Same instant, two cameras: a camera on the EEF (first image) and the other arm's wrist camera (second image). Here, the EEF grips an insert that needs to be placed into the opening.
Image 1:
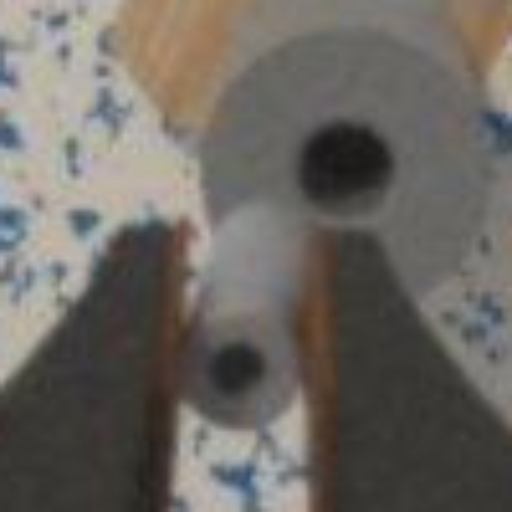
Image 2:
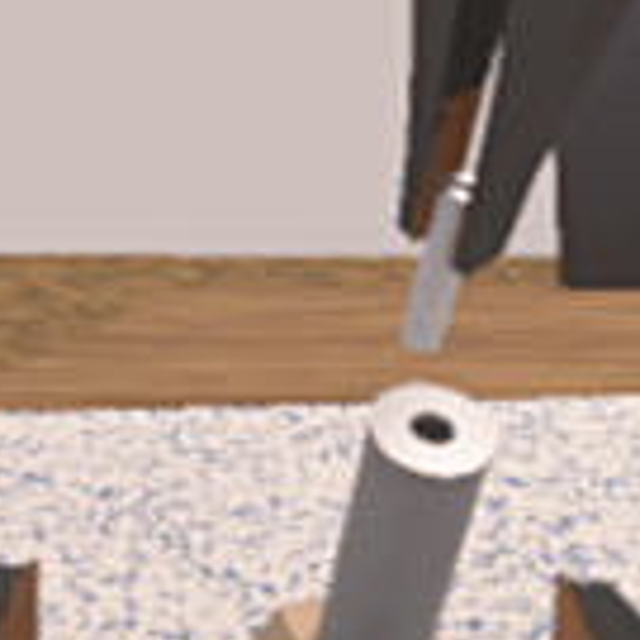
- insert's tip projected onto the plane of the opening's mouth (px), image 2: (400, 415)
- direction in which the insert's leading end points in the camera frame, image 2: [-0.18, 0.78, 0.60]

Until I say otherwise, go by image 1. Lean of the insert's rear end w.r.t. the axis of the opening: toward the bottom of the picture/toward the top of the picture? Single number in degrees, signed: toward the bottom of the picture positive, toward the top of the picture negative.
-2

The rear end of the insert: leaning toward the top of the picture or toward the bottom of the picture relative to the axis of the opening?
up

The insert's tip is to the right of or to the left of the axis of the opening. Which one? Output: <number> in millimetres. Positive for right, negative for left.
-5.4

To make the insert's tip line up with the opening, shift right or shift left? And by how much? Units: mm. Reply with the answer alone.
right, 5.4 mm
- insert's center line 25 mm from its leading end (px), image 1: (241, 354)
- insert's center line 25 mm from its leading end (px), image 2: (457, 205)
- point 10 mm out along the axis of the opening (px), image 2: (446, 381)
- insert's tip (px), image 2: (420, 338)
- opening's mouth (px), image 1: (346, 173)
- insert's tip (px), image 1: (261, 254)
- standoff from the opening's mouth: 16.0 mm
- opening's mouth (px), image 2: (433, 428)
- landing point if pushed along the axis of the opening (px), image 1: (269, 196)

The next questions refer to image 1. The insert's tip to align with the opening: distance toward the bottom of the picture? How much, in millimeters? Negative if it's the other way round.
-1.7

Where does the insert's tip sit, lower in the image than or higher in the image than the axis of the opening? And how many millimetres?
lower, 1.7 mm
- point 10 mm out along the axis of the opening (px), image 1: (346, 206)
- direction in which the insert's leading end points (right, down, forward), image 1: [0.04, -0.08, 1.00]

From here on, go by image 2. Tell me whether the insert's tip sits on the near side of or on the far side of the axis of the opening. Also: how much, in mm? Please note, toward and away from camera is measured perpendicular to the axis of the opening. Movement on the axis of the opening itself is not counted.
far side, 1.0 mm

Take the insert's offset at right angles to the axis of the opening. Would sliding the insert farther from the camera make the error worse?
Yes
